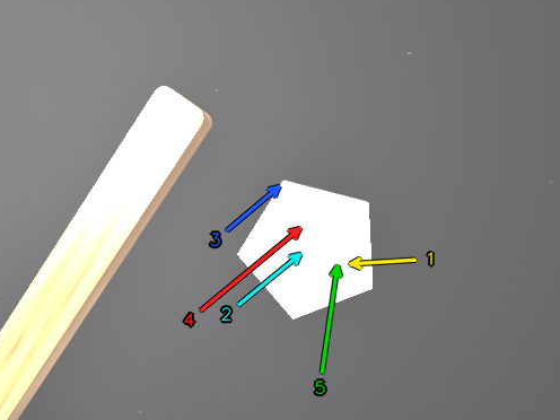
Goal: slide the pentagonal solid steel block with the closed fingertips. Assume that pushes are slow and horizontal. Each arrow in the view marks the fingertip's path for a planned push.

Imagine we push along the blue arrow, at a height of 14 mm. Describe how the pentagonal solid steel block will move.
It slides, and turns clockwise by about 10° (seen from above).
